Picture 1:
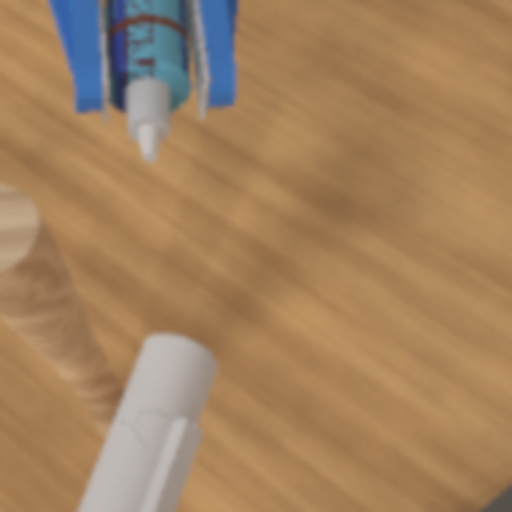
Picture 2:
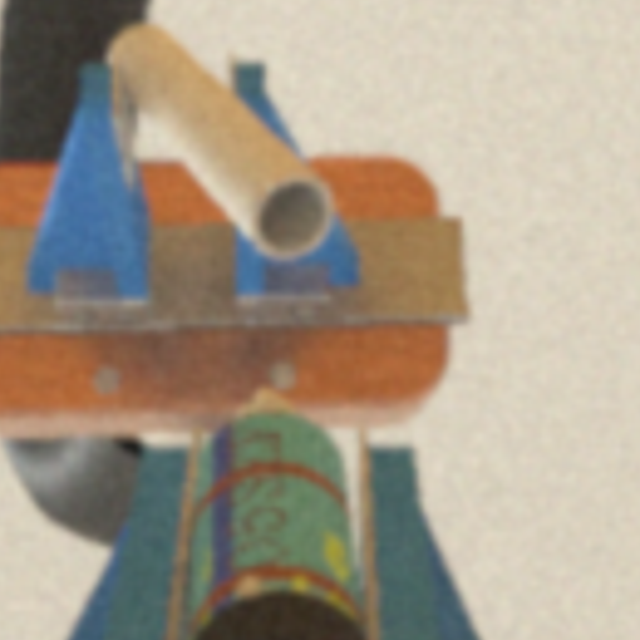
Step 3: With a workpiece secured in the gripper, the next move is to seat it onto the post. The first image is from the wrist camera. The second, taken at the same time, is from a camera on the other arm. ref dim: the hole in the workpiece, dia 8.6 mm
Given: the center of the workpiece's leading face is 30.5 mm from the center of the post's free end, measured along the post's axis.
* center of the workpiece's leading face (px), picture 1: (181, 354)
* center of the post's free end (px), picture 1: (149, 157)
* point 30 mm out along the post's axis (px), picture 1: (155, 333)
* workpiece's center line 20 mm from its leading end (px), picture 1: (133, 484)
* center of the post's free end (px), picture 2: (266, 398)
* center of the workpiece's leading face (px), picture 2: (292, 217)
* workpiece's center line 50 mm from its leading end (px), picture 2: (156, 73)
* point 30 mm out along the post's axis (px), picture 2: (260, 258)
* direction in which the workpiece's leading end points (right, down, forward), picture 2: [0.40, 0.25, -0.88]
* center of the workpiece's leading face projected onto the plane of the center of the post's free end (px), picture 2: (305, 352)
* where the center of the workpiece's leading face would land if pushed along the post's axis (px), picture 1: (173, 176)

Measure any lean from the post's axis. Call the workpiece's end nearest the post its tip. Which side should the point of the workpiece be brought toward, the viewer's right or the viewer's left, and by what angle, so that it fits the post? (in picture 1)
The viewer's left, 21°

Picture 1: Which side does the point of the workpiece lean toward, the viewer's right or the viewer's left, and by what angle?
The viewer's right, 21°

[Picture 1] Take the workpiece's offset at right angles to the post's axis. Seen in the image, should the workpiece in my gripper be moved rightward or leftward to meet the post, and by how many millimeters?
Leftward, 3.5 mm

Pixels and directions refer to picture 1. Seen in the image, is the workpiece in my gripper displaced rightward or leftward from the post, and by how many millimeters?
Rightward, 3.5 mm

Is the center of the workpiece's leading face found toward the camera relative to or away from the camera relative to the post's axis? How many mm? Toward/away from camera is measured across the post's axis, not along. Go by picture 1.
away, 5.1 mm
